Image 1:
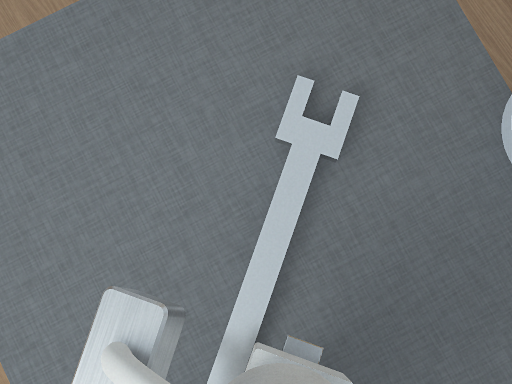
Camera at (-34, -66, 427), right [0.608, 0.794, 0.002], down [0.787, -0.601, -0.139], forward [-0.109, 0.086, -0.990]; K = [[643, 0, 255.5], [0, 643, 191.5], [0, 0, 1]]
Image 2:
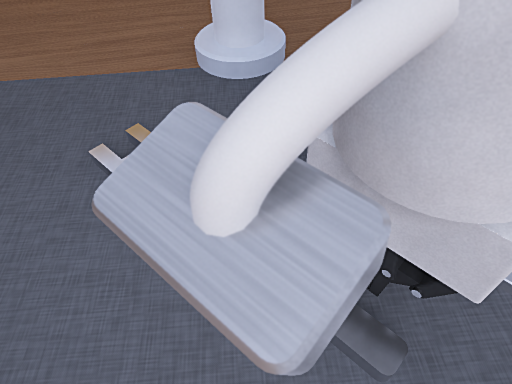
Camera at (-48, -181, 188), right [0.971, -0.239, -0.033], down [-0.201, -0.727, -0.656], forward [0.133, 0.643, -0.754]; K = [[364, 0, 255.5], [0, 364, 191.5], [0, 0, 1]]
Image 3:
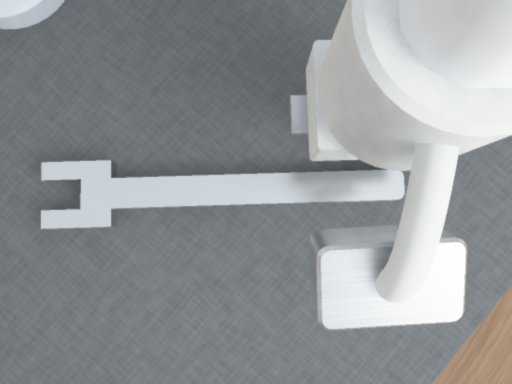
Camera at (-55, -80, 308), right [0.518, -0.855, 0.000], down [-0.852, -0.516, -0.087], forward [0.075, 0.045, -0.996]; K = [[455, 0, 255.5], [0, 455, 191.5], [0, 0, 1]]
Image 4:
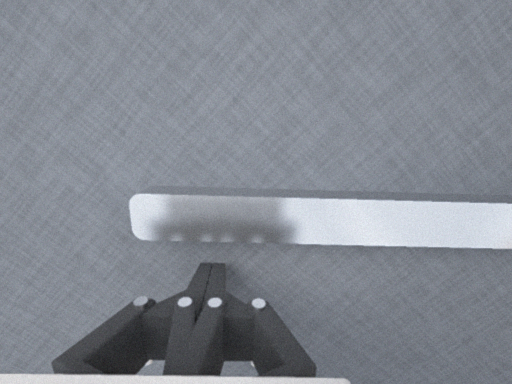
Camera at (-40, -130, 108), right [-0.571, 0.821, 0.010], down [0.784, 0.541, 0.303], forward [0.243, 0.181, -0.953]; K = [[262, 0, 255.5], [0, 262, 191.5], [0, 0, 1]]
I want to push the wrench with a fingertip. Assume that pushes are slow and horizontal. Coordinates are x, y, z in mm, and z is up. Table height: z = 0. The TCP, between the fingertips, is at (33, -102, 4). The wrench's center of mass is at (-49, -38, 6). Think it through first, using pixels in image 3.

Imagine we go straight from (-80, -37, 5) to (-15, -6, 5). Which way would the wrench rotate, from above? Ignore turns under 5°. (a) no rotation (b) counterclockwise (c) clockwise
Center of mass: (207, 191)
Path: (181, 230) to (193, 124)
Looking along the push, its line passes 14 mm left of the center of mass.
Pushing on the left turns it clockwise.
Answer: c
